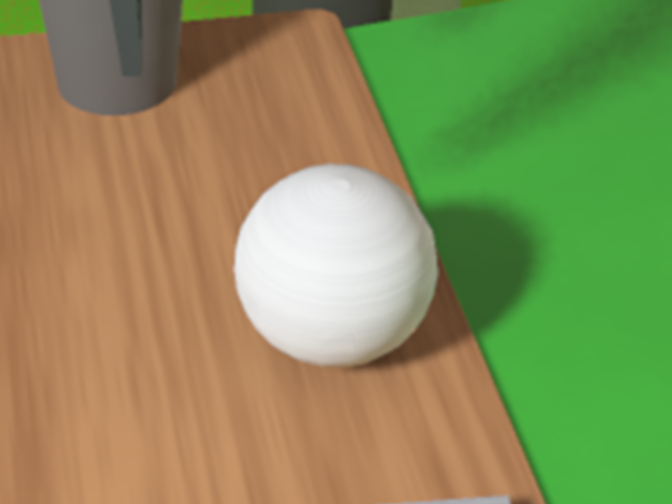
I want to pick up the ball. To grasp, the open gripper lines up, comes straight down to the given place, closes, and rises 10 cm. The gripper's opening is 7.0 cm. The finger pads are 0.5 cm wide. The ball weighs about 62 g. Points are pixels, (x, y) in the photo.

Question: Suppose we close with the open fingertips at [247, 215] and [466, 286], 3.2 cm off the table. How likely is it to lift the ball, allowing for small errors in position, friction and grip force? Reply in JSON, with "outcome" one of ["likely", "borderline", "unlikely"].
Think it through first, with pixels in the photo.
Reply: Way in: clear.
The fingers overlap it by 2.6 cm from their tips.
Width at the pads: 5.6 cm
Once gripped, the pads press on it about 15° from head-on.
Weight: about 62 g
Center of mass: [336, 265], 0.6 cm horizontally from the middle of where it's gripped
The pads can hold that.
Answer: {"outcome": "likely"}
